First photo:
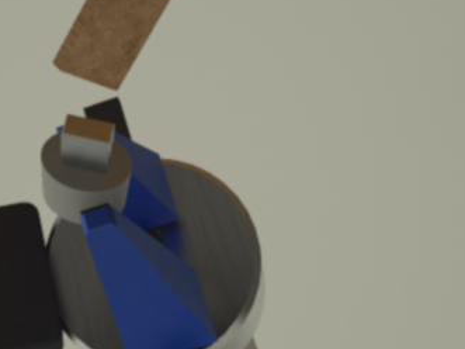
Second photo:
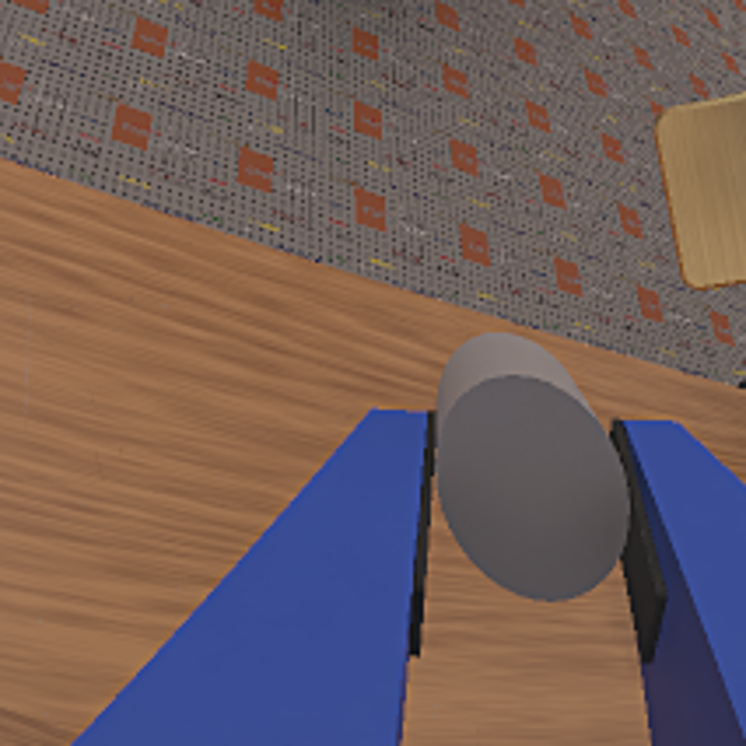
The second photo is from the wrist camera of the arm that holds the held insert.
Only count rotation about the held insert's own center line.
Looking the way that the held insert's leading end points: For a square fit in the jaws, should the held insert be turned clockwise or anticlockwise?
Clockwise
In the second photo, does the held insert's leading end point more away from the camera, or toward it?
Away
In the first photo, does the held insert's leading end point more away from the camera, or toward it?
Toward
